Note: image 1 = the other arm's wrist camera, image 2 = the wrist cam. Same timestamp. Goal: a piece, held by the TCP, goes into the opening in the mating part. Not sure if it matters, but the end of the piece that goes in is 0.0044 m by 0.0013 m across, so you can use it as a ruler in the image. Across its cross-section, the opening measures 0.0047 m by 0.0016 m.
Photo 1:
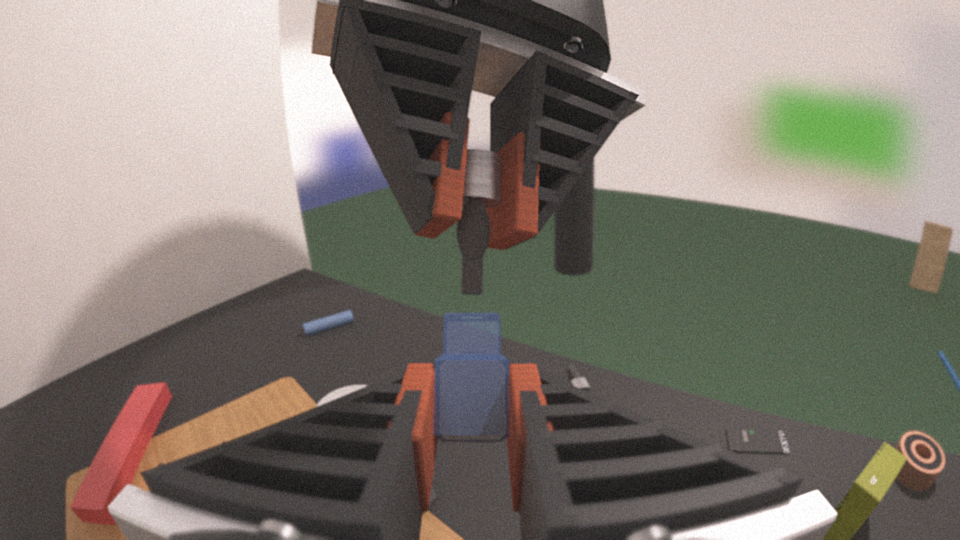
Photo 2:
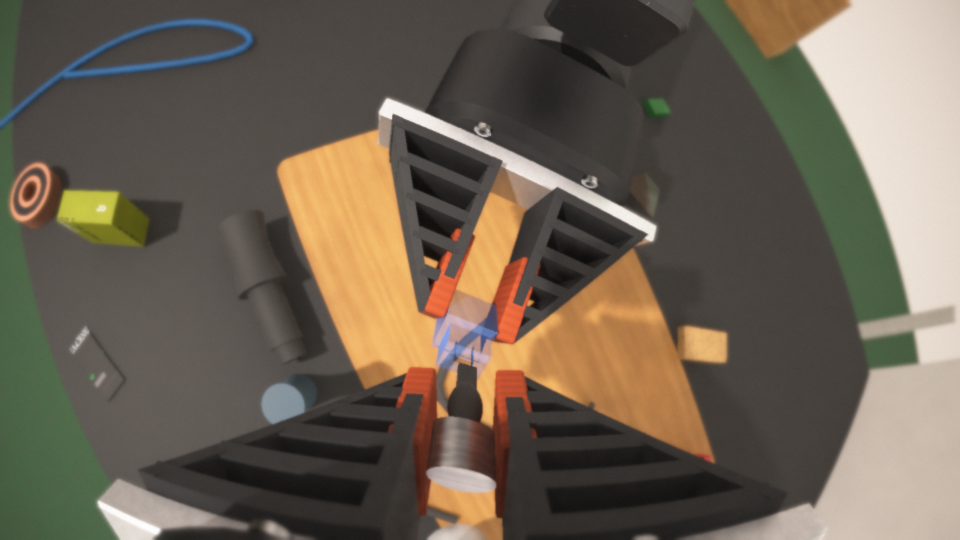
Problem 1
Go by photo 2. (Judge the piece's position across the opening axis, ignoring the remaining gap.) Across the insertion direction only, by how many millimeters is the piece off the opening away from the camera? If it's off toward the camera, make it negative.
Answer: -2 mm
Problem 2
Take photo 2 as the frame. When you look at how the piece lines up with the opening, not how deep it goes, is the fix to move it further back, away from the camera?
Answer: Yes
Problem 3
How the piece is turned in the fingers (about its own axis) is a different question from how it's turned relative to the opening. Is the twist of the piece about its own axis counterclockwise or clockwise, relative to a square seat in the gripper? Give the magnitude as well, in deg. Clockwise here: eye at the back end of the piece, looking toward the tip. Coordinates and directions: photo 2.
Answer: 18° clockwise
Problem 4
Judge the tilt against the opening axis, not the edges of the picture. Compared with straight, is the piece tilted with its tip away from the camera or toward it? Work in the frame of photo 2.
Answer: It's tilted with its tip away from the camera.
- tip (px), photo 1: (471, 293)
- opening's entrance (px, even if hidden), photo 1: (472, 317)
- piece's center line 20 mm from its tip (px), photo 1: (474, 207)
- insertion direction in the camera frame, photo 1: [0.00, 0.94, -0.34]
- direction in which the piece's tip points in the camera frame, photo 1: [-0.02, 0.96, -0.29]
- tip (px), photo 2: (467, 366)
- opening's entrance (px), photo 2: (463, 362)
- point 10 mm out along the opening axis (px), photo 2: (461, 389)
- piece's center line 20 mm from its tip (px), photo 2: (464, 425)
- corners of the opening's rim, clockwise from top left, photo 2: (455, 356), (473, 363), (470, 367), (453, 361)
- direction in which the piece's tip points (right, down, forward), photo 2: [0.00, -0.37, 0.93]
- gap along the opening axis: 0.5 cm
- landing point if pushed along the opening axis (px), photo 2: (467, 355)
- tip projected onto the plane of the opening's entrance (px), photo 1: (471, 314)
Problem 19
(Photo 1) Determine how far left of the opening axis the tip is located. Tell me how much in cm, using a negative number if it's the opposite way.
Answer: 0.0
